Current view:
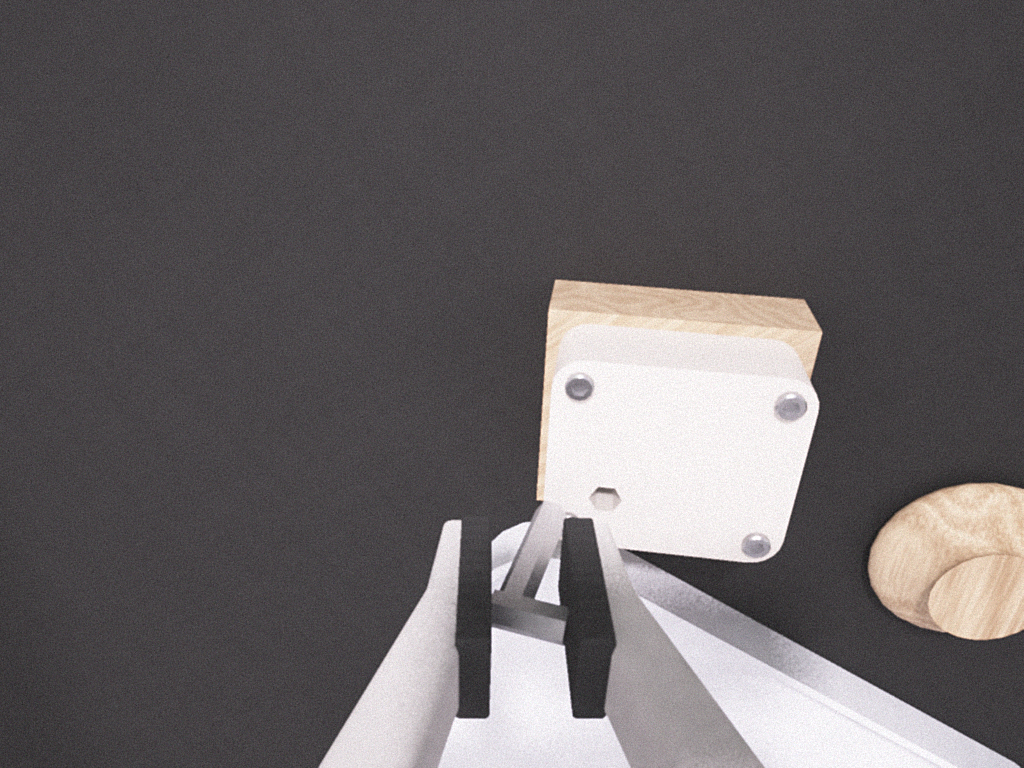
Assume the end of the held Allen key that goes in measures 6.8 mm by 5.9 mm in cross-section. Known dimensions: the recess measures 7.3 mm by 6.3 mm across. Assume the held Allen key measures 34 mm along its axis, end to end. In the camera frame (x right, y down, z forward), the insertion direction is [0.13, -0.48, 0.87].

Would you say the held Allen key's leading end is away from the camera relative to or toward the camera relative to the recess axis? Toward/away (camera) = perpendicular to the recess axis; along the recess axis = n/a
away
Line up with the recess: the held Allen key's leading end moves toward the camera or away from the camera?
toward
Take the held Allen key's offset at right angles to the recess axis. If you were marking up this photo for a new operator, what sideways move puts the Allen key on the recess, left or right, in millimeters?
Right, 11.0 mm
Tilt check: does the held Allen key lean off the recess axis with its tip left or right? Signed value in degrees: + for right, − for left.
10
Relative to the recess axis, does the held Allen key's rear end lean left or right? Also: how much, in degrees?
left, 10°
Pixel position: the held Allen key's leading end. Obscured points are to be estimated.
(552, 512)
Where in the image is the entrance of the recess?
(605, 499)
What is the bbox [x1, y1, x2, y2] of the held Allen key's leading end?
[539, 501, 564, 522]
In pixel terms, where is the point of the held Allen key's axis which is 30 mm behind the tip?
(509, 611)
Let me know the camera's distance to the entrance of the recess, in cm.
16.5 cm
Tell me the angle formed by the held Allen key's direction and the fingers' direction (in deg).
19°
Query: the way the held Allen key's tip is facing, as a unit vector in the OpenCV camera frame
[0.29, -0.46, 0.84]
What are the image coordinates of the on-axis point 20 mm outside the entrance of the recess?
(603, 561)
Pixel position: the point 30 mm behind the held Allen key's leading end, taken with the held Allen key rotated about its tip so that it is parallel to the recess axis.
(538, 616)
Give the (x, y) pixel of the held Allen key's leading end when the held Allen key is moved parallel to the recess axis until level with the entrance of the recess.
(553, 499)
